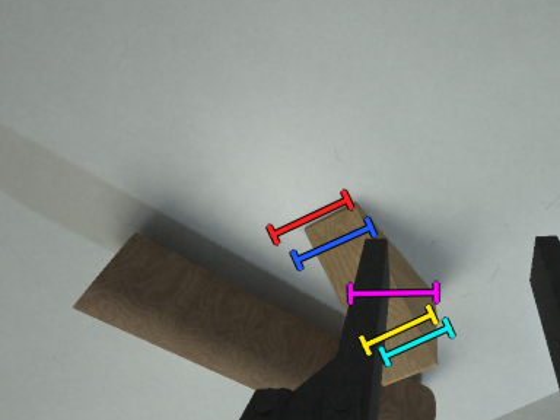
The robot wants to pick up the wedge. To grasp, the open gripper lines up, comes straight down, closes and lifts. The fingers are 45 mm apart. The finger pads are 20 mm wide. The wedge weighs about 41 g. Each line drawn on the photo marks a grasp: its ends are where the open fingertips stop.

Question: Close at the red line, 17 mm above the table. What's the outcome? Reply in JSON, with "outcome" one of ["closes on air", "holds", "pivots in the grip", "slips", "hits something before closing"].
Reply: {"outcome": "closes on air"}
